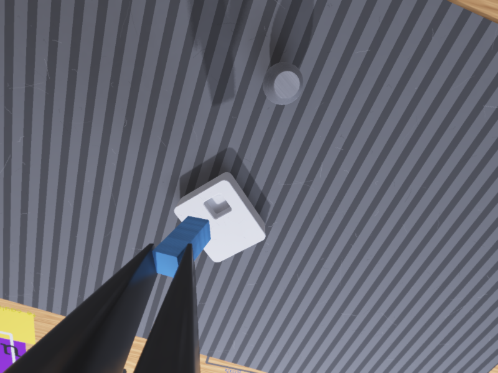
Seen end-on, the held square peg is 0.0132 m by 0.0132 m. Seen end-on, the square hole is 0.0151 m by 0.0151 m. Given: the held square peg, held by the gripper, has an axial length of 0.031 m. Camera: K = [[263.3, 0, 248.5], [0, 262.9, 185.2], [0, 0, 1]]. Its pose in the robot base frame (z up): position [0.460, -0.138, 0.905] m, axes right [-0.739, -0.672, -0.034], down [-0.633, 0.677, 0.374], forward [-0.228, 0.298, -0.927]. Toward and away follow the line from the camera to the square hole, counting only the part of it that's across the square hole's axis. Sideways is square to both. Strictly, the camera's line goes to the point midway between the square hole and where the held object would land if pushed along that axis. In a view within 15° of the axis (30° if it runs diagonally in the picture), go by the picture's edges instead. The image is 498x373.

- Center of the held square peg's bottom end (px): (199,227)
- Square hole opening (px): (217,206)
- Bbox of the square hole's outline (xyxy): [202, 192, 232, 219]
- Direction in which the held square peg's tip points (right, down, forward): [0.33, -0.42, 0.84]
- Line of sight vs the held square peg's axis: 46.2°
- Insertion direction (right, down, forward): [0.03, -0.37, 0.93]
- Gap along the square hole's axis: 39.8 mm
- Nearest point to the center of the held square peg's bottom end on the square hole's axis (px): (207,238)

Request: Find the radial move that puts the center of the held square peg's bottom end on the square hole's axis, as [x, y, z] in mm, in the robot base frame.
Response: [-7.4, 2.3, 0.0]

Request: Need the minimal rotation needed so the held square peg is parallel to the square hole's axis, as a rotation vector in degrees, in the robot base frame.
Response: [15, -10, 0]

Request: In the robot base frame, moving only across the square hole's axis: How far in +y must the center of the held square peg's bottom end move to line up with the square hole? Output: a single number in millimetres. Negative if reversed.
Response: 2.3

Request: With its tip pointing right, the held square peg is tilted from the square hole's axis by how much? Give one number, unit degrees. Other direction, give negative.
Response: 14.8

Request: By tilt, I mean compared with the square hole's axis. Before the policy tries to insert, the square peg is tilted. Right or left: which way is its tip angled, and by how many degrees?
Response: Right, 14.8 degrees

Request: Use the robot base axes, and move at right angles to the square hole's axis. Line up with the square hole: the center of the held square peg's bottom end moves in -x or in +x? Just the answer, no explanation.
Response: -x

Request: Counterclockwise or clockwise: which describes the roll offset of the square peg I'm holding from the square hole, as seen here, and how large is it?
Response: Clockwise, 31.9°.

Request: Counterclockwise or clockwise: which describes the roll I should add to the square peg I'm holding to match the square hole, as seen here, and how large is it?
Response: Counterclockwise, 31.9°.

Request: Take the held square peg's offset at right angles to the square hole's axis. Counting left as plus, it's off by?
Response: 6.1 mm

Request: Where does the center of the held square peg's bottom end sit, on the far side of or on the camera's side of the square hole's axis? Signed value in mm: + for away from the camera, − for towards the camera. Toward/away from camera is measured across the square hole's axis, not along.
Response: -4.9

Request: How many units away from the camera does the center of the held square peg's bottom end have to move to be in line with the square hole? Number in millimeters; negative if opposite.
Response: 4.9

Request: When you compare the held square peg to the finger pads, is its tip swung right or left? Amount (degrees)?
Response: Right, 19.5°

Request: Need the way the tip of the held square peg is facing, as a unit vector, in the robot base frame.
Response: [-0.17, -0.26, -0.95]

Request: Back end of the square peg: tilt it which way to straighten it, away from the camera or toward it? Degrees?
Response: Toward the camera, 10.5°
